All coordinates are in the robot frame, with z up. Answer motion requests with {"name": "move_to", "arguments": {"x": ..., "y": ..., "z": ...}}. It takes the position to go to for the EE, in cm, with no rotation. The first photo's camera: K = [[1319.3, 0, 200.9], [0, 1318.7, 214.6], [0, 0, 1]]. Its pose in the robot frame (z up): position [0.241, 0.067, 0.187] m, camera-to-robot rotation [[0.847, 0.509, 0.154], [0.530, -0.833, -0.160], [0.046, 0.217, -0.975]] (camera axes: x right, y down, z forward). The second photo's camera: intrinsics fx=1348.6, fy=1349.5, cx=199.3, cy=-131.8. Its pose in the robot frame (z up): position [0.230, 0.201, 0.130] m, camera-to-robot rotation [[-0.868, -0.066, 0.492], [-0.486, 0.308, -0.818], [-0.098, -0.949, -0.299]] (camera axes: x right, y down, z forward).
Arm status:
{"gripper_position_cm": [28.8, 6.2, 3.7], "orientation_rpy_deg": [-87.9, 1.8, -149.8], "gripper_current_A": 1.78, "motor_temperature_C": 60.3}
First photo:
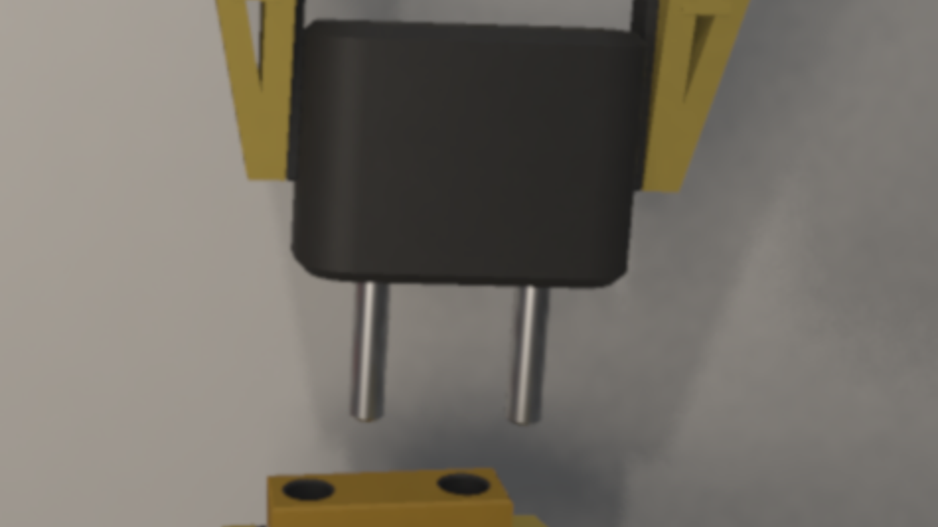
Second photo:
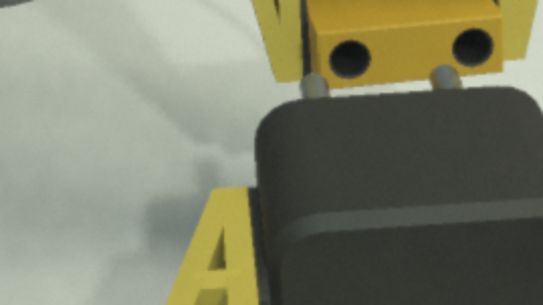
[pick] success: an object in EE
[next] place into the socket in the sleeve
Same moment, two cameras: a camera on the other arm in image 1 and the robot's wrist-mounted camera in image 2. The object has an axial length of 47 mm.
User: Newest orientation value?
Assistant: [-87.9, 1.8, -149.8]

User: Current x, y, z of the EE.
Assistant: [28.8, 6.2, 3.7]

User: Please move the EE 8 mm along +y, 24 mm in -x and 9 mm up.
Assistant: {"name": "move_to", "arguments": {"x": 26.4, "y": 7.0, "z": 4.6}}

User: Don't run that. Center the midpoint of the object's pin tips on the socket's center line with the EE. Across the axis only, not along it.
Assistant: {"name": "move_to", "arguments": {"x": 28.2, "y": 5.8, "z": 3.7}}
